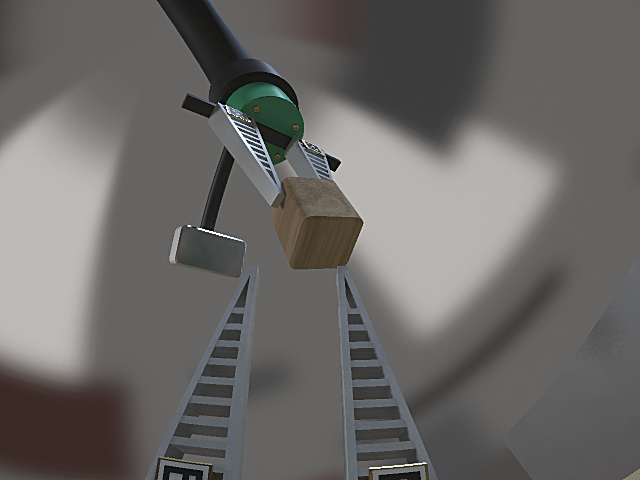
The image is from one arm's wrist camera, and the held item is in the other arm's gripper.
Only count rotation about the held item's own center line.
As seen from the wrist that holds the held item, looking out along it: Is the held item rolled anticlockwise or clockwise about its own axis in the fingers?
Clockwise
